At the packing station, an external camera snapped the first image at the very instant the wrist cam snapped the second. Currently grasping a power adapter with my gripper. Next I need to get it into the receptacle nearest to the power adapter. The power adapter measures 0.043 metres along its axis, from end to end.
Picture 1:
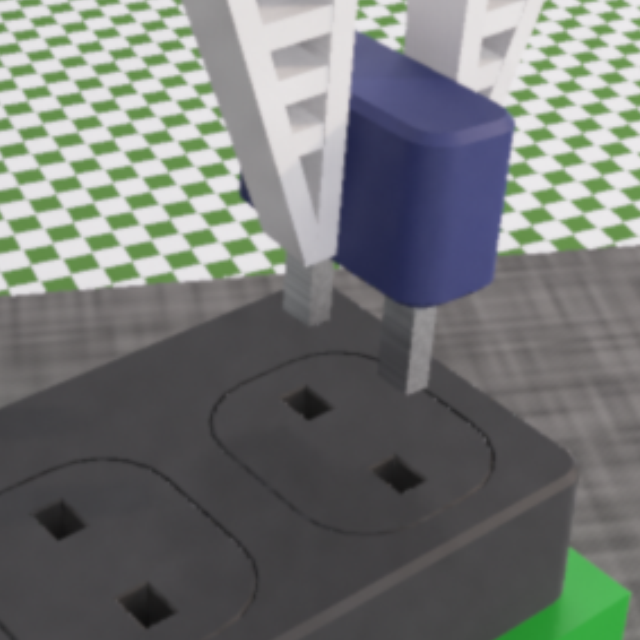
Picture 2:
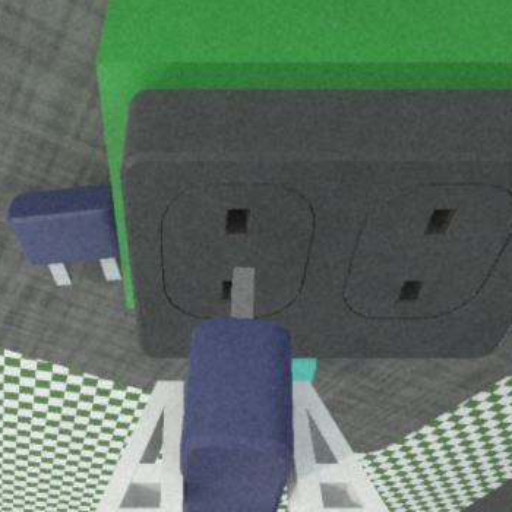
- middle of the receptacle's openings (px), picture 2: (235, 259)

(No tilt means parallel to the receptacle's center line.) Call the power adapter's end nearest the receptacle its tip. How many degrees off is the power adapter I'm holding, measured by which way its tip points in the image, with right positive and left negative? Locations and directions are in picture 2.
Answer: 5°
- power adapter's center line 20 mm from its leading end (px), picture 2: (235, 390)
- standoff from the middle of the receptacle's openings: 16.4 mm
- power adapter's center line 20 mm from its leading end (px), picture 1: (363, 226)
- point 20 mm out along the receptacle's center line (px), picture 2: (239, 324)
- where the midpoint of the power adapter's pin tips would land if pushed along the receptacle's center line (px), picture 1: (350, 437)
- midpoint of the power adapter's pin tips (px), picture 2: (239, 312)
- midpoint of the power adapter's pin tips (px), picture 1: (352, 349)
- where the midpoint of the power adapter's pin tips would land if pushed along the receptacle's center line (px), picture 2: (235, 259)
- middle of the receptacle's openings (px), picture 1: (350, 437)
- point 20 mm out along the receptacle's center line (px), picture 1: (353, 329)
